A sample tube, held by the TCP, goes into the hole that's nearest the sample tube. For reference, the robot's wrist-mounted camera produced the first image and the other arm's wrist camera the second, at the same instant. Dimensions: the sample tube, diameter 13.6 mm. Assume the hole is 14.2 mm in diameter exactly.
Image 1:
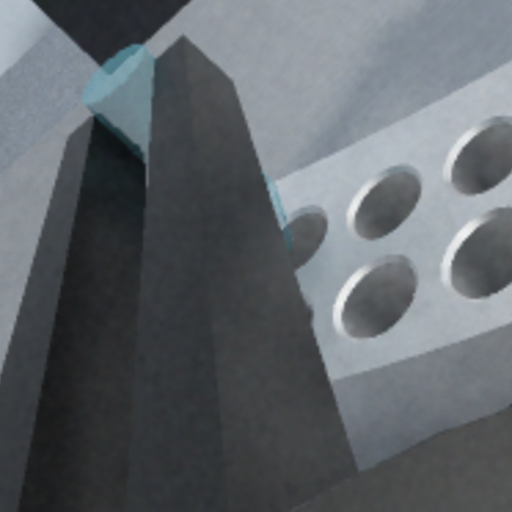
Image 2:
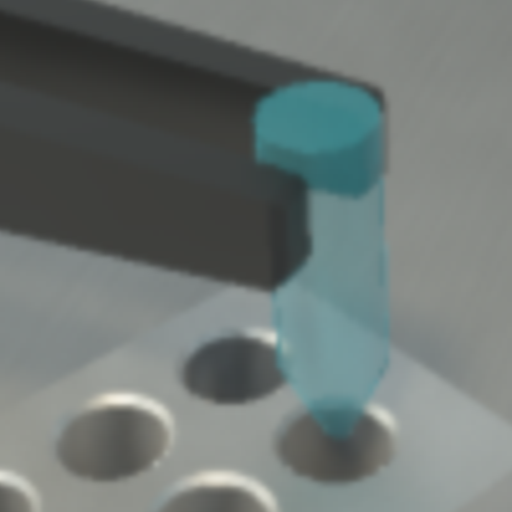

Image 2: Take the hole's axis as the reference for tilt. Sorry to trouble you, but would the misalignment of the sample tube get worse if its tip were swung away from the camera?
Yes
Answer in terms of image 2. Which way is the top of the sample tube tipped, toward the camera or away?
toward
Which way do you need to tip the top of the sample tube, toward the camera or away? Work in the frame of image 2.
away
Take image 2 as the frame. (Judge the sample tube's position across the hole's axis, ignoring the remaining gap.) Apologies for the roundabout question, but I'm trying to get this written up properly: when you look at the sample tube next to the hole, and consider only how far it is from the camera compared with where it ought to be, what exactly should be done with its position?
Move it closer to the camera
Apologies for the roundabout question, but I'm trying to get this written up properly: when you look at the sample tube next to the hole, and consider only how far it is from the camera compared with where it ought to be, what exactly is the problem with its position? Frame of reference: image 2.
It's too far from the camera
